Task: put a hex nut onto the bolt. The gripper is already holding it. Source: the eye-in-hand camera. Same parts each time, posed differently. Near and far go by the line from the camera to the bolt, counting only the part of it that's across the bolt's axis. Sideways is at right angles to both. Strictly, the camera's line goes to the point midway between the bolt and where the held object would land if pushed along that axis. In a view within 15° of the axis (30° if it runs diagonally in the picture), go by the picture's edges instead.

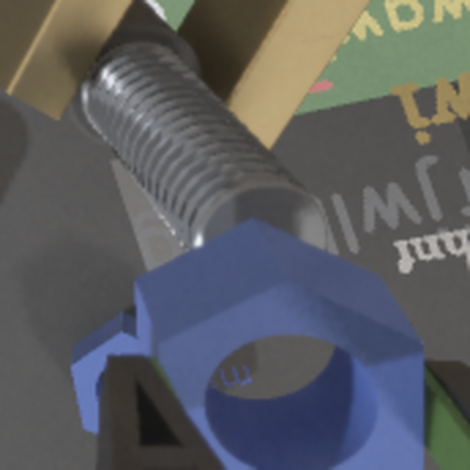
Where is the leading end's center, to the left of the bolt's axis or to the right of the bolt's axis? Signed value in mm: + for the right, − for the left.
-5

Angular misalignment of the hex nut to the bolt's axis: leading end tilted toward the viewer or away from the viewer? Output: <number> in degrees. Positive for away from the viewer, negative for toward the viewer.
7

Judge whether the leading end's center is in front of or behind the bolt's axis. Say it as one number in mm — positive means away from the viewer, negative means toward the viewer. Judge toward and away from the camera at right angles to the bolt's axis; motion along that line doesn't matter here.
2
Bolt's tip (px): (263, 241)

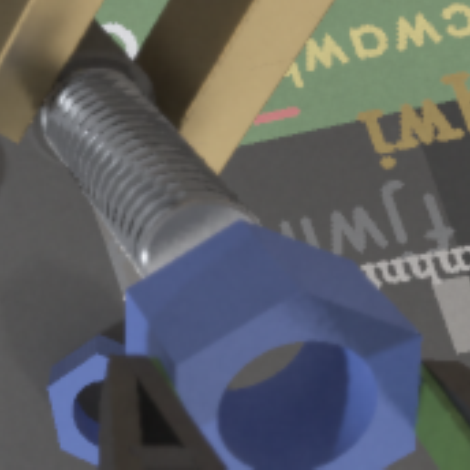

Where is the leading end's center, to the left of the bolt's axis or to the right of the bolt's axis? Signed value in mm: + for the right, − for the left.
-2

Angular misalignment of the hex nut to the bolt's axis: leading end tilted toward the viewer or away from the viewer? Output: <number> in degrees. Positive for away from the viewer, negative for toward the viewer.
-5

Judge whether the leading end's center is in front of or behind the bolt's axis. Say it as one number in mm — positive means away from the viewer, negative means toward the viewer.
-2
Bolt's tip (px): (205, 257)

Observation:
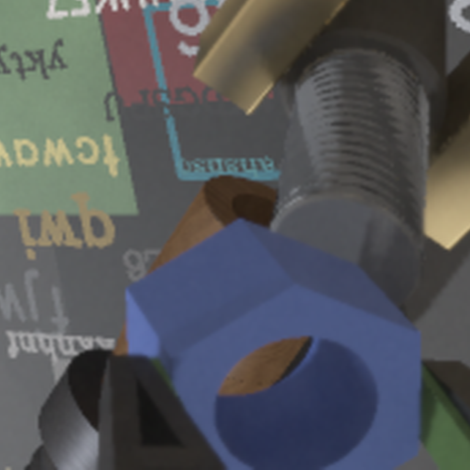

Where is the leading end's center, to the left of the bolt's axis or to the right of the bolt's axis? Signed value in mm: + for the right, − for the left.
-7

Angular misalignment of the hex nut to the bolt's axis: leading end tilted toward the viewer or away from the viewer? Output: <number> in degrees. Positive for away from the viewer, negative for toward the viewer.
3

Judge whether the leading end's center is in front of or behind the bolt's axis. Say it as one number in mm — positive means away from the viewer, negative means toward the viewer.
7
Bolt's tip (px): (343, 257)

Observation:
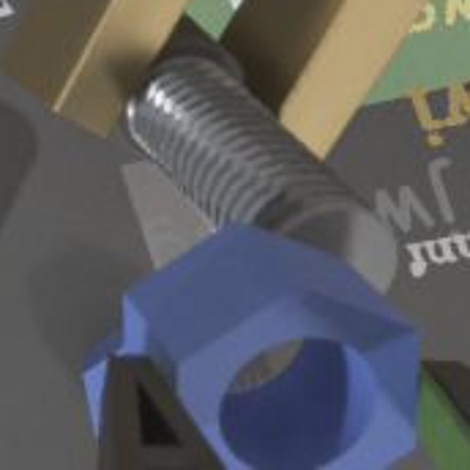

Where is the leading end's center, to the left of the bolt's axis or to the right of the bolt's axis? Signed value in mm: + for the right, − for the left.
-10

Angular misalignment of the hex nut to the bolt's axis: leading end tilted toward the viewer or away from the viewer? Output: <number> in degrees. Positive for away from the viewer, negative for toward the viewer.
-2
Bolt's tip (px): (333, 266)

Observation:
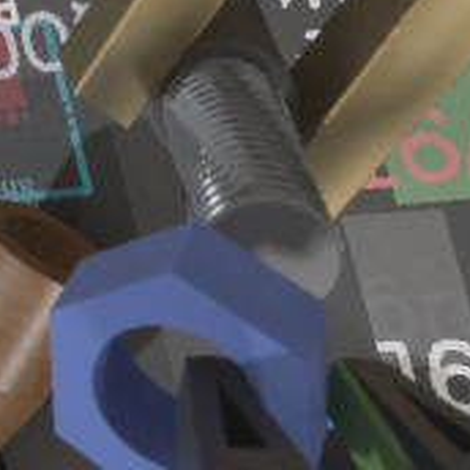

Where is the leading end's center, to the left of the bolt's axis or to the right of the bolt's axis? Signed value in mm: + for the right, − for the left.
-7

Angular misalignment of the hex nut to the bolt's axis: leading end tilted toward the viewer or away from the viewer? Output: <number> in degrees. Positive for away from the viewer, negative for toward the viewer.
6

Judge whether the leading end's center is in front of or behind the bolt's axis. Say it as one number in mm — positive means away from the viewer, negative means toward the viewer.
3
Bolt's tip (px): (270, 258)

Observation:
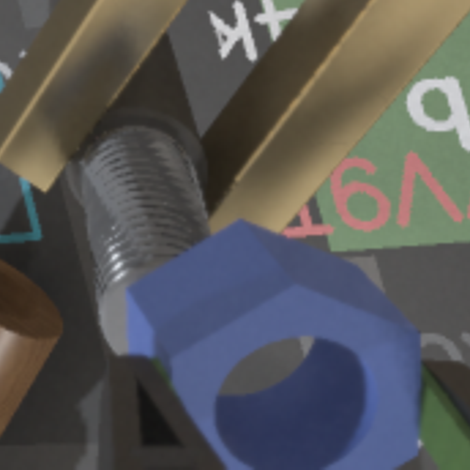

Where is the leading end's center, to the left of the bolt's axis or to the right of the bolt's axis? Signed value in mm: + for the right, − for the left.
6

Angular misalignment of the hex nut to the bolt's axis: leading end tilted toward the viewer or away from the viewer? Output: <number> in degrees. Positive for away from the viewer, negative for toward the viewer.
-6

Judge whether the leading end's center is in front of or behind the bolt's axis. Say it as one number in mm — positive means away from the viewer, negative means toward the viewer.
-4
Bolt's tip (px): (167, 323)

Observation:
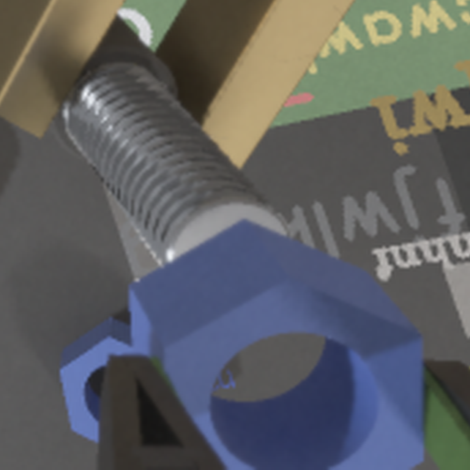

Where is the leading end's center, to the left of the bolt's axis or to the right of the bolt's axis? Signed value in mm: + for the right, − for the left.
-3

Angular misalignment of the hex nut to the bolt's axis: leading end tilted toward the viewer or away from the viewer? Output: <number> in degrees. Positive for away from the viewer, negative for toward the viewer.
5
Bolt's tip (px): (231, 255)

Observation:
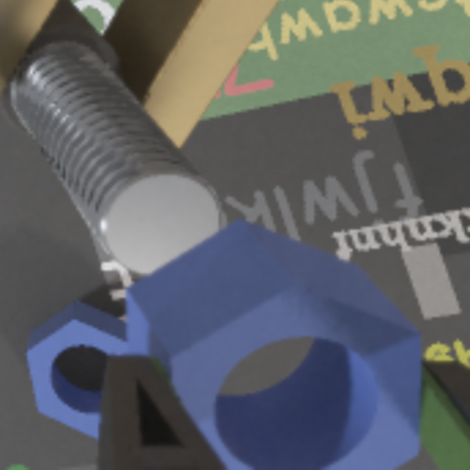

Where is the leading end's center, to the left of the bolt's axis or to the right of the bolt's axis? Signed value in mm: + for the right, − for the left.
0

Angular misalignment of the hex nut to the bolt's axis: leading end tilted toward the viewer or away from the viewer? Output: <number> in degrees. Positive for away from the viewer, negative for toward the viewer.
0

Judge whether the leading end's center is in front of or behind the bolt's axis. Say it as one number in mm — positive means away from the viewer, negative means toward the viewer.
0
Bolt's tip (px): (162, 225)
